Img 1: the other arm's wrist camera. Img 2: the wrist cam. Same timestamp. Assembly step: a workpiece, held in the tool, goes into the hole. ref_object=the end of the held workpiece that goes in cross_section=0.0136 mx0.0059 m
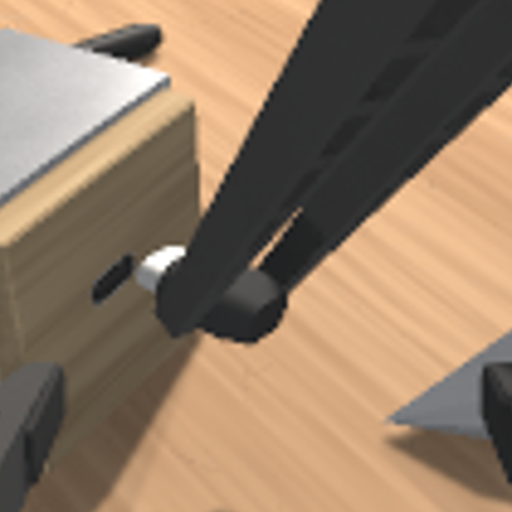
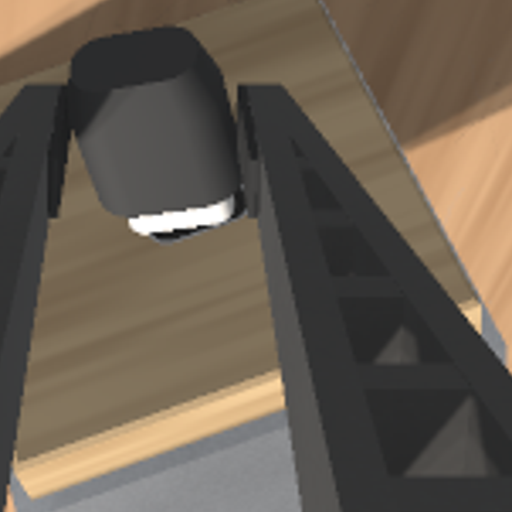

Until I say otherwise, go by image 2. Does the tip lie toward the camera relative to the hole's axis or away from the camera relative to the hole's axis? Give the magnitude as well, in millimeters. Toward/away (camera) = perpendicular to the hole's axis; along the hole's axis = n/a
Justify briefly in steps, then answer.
Image 2: tip at (182, 211), hole at (198, 211)
Image 1: tip at (156, 264), hole at (113, 278)
Let g be the gap along the axis, d the offset away from image 2's camera, and s the offset to the right in image 2
s ≈ -2.0 mm
In image 2 it looks 0.6 mm out along the axis: 0.59 g + 0.81 d + 0.01 s = 0.6
In image 1 it looks 6.8 mm out along the axis: 0.85 g + 0.36 d - 0.39 s = 6.8
Solving: g = 9.8 mm, d = -6.4 mm
So: Toward, 6.4 mm
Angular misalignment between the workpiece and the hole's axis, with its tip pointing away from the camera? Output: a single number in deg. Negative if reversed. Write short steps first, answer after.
If it were straight, the workpiece would be seen about 36° from end-on
It's seen about 42° from end-on
Its tail end leans 42 - 36 = 6° away from the camera, so its tip points toward the camera
So: -6
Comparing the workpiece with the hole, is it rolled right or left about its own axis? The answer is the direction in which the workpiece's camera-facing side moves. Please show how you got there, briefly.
Across its tip, its midline runs from (130, 218) to (234, 203)
Matched to the hole, that would run from (132, 229) to (232, 193)
So it's rolled about 15° left
So: Left
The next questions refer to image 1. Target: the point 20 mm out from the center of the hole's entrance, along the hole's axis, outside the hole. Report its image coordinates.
(191, 310)
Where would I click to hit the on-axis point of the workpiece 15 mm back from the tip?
(217, 293)
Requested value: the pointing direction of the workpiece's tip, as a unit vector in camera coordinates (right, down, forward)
[-0.84, -0.43, 0.32]
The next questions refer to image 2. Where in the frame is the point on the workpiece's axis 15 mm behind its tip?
(156, 131)
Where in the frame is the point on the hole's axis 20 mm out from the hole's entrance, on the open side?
(171, 120)
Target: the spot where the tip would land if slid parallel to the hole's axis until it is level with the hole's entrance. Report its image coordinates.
(195, 253)
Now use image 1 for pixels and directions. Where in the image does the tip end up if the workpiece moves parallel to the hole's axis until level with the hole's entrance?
(117, 249)
